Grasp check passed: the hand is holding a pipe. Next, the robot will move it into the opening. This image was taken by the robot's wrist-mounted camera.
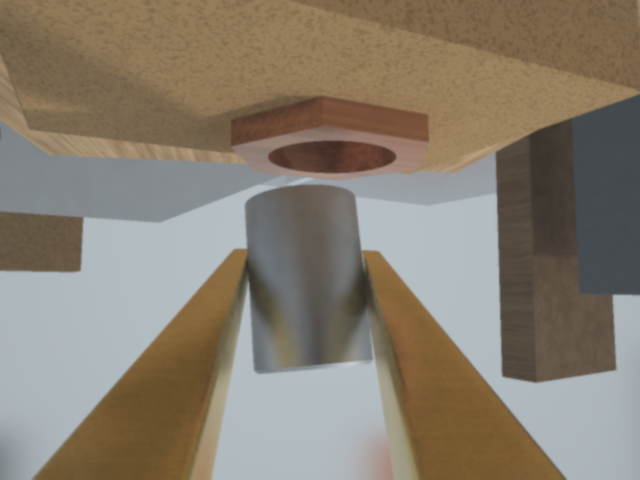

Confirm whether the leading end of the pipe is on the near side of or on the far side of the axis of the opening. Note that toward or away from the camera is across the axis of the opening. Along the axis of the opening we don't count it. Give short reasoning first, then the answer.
Leading end at (300, 203), opening at (332, 158)
Gap along the axis ≈ 11.8 mm
Pushed straight in, it lands at (300, 162)
Its miss has a component of 3.7 px to the far side
Scale that way ≈ 0.89 px/mm
Offset = 3.7 / 0.89 = 4.2 mm
Final answer: Far side
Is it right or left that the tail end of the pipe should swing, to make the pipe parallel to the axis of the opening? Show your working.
Leading end at (300, 203)
30 mm back along its center line: (309, 310)
If it were straight, that would be at (299, 311)
The difference has a component of 10.1 px right
At about 3.68 px/mm, that's 10.1 / 3.68 = 2.7 mm
Its tail end leans asin(2.7 / 30) = 5° that way, so its leading end points left
Final answer: Left
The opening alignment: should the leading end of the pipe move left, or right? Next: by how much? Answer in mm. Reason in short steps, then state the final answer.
Leading end at (300, 203), opening at (332, 158)
Gap along the axis ≈ 11.8 mm
Pushed straight in, it lands at (300, 162)
Its miss has a component of 31.2 px left
Scale that way ≈ 3.58 px/mm
Offset = 31.2 / 3.58 = 8.7 mm
Final answer: Right, 8.7 mm
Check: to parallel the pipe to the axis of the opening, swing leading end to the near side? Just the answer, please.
Yes
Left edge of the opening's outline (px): (268, 158)
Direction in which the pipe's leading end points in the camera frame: [-0.09, -0.97, 0.23]
